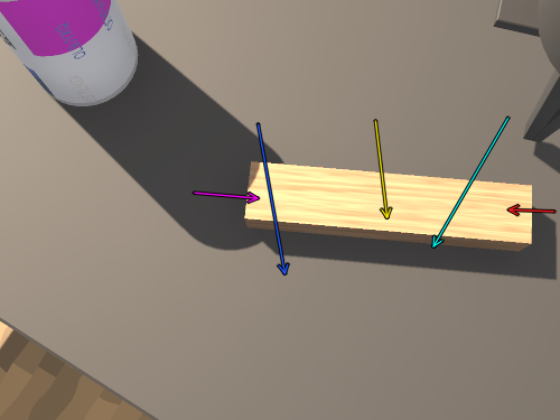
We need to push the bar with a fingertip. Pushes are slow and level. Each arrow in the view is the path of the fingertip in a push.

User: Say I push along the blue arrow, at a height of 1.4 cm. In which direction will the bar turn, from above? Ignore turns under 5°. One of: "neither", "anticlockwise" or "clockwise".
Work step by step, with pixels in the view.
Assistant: The push goes from [258, 124] to [284, 273].
In the view, it goes mostly down.
The center of mass is at [386, 207].
The push's line passes left of the center of mass.
Pushing down, left of the center of mass, turns it counterclockwise.
Answer: anticlockwise
